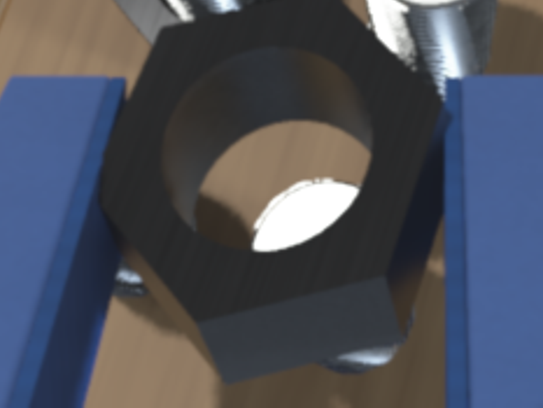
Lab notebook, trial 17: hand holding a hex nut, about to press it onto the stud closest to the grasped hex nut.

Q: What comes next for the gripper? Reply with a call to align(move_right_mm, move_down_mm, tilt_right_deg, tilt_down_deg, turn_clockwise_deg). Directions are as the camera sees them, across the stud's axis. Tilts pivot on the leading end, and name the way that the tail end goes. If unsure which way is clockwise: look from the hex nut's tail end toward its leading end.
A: align(1.6, 1.7, 5, 18, 0)

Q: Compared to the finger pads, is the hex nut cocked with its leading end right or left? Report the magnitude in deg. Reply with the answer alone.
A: right, 5°
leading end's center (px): (290, 215)
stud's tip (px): (327, 264)
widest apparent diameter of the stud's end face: 172 px
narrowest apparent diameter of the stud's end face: 158 px
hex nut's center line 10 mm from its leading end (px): (267, 145)

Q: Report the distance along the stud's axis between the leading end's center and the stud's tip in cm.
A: Can't tell exactly from nearly end-on: roughly 0.50 to 2.00 cm. A look from the side would settle it.
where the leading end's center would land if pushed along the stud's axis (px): (305, 238)
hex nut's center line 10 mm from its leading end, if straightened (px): (279, 197)
